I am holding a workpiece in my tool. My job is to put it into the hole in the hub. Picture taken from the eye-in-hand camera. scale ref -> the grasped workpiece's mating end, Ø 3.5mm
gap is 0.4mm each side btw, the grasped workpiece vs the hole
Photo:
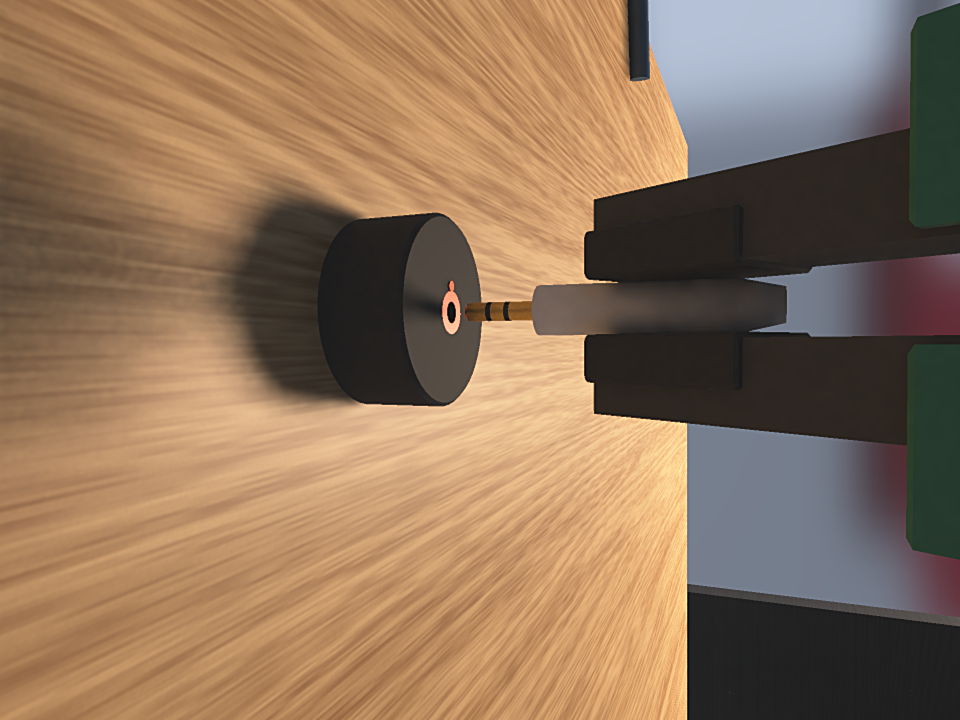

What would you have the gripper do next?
It's lined up and straight, so guide it straight in.
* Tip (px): (467, 312)
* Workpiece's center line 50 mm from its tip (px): (755, 305)
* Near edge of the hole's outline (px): (446, 312)
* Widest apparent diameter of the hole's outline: 22 px
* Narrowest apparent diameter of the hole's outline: 9 px
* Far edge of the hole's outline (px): (455, 312)
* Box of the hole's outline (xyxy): [446, 301, 455, 323]
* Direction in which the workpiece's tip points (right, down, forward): [-0.93, 0.00, 0.37]
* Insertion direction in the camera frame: [-0.93, 0.00, 0.38]
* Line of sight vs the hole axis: 65.4°
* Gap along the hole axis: 3 mm
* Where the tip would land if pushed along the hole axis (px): (451, 312)
